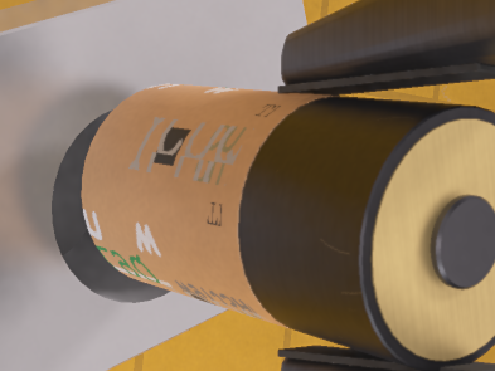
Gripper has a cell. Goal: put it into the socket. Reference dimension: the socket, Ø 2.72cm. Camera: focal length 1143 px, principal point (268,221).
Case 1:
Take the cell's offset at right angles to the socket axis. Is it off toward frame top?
Yes
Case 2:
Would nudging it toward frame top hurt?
Yes
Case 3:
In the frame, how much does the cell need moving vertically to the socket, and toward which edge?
3.1 mm, toward the bottom edge
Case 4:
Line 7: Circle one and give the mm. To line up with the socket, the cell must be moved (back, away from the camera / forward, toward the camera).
Back, away from the camera, 1.7 mm
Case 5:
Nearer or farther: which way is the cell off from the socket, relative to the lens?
Nearer
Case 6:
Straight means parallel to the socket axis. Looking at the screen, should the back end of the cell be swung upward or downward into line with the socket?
upward
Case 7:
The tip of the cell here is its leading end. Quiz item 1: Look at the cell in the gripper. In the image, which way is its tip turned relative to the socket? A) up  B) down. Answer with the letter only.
A
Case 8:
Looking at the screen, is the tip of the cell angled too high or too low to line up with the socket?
Too high
